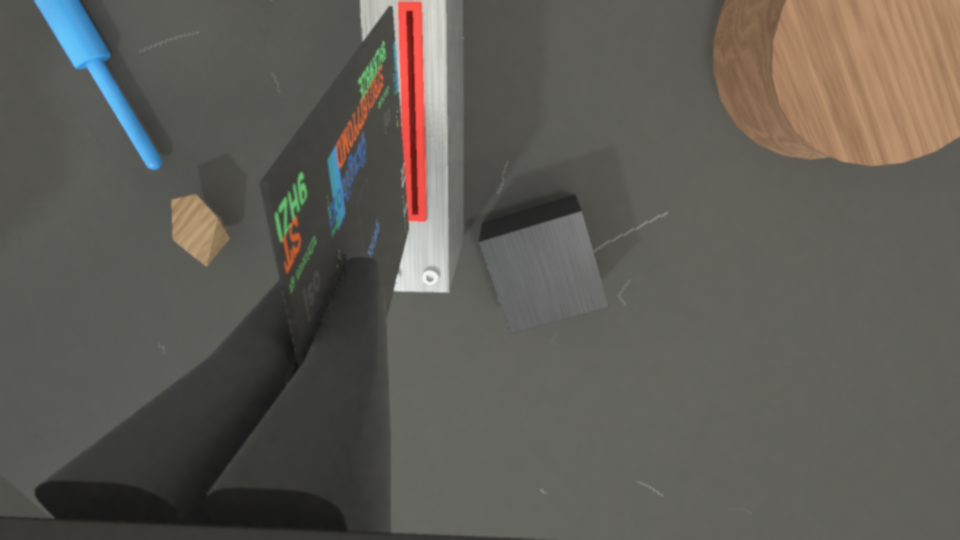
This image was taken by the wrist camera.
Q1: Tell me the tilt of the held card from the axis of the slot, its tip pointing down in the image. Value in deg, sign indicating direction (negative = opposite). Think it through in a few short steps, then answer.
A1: Tip at (400, 128)
50 mm back along its center line: (360, 235)
If it were straight, that would be at (347, 169)
The difference has a component of 68.7 px down in the image
At about 5.92 px/mm, that's 68.7 / 5.92 = 11.6 mm
Its rear end leans asin(11.6 / 50) = 13° that way, so its tip points up in the image
=> -13

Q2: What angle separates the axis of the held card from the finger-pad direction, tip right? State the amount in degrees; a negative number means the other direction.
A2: -1

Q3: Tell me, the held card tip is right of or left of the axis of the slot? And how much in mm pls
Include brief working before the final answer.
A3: Tip at (400, 128), slot at (412, 118)
Gap along the axis ≈ 27.0 mm
Pushed straight in, it lands at (416, 115)
Its miss has a component of 4.5 px right
Scale that way ≈ 3.61 px/mm
Offset = 4.5 / 3.61 = 1.2 mm
=> 1.2 mm right

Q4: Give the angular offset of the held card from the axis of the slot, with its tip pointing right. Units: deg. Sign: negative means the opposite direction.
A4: -1
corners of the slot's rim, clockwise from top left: (405, 12), (413, 12), (418, 213), (411, 213)
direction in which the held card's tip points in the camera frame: [0.02, -0.55, 0.83]
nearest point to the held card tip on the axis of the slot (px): (394, 131)
